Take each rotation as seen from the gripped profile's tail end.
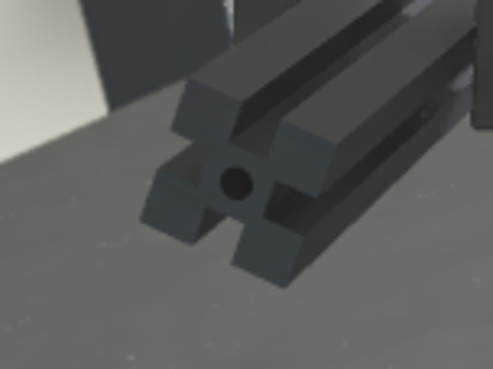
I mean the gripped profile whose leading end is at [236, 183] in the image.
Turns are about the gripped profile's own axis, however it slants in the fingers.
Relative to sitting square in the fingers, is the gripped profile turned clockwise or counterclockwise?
counterclockwise
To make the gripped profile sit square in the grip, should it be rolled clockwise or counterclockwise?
clockwise
